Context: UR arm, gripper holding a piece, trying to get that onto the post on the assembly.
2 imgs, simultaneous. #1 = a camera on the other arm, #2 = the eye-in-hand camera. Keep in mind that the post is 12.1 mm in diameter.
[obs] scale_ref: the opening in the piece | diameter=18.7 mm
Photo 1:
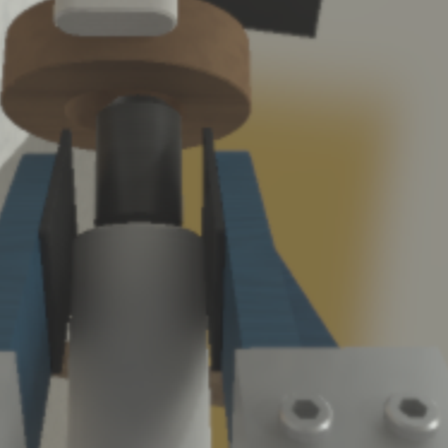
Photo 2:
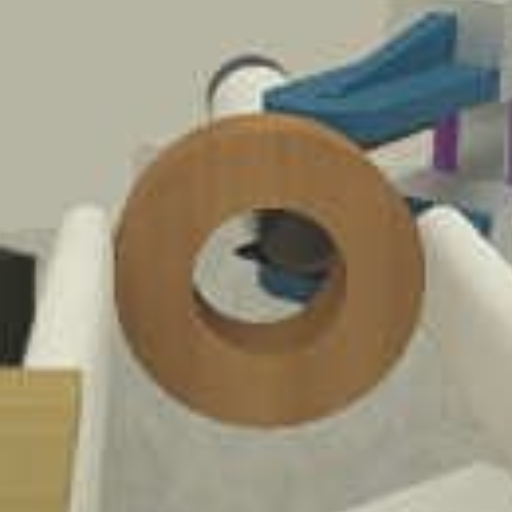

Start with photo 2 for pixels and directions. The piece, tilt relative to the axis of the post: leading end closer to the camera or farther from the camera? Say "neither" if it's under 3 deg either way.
neither

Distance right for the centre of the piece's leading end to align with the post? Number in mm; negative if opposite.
6.5

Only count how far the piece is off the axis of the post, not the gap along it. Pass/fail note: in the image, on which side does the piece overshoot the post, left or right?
Left

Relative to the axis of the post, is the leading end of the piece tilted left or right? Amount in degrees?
Left, 1 deg
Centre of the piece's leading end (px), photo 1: (126, 113)
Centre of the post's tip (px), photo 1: (138, 106)
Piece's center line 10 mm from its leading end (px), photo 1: (128, 53)
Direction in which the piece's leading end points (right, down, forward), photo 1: [-0.01, 0.93, -0.36]
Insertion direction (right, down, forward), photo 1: [0.01, 0.93, -0.37]
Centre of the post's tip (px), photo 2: (306, 235)
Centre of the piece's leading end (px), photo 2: (260, 254)
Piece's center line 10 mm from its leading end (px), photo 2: (269, 281)
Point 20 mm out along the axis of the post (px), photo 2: (330, 294)
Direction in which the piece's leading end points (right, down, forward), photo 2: [-0.02, -0.17, 0.98]
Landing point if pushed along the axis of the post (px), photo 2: (259, 250)
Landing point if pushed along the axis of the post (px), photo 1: (126, 122)
